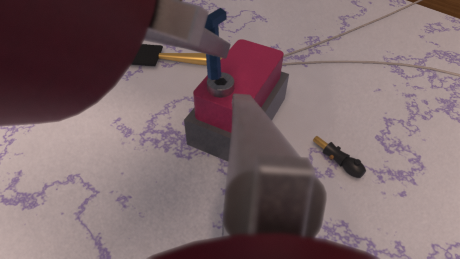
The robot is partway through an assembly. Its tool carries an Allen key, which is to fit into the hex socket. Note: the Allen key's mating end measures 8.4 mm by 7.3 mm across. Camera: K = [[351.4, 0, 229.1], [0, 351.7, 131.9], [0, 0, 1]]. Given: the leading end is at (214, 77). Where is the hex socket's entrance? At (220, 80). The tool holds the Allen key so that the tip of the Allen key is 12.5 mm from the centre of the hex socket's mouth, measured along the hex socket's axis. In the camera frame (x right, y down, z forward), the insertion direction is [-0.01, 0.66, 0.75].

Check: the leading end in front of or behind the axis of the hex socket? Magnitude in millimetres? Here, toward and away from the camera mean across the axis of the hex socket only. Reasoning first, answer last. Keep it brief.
Leading end at (214, 77), hex socket at (220, 80)
Gap along the axis ≈ 12.5 mm
Pushed straight in, it lands at (215, 92)
Its miss has a component of 12.2 px toward the viewer
Scale that way ≈ 1.02 px/mm
Offset = 12.2 / 1.02 = 12.0 mm
=> 12.0 mm in front
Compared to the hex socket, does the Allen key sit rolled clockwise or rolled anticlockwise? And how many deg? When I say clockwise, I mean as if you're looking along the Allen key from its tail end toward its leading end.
Unclear from this view: somewhere between 17° clockwise and 12° anticlockwise. A closer look or another angle would help.
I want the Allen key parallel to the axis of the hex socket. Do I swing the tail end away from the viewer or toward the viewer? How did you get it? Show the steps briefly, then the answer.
If it were straight, the Allen key would be seen about 50° from end-on
It's seen about 64° from end-on
Its tail end leans 64 - 50 = 14° away from the viewer, so its leading end points toward the viewer
=> toward
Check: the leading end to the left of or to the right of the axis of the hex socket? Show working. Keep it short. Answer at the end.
Leading end at (214, 77), hex socket at (220, 80)
Gap along the axis ≈ 12.5 mm
Pushed straight in, it lands at (215, 92)
Its miss has a component of 5.9 px to the left
Scale that way ≈ 1.54 px/mm
Offset = 5.9 / 1.54 = 3.8 mm
=> left
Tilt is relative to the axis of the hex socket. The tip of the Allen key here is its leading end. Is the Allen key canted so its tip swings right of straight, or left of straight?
Right
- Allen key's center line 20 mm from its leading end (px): (212, 46)
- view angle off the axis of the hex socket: 50°
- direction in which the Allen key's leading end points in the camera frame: [0.04, 0.82, 0.58]
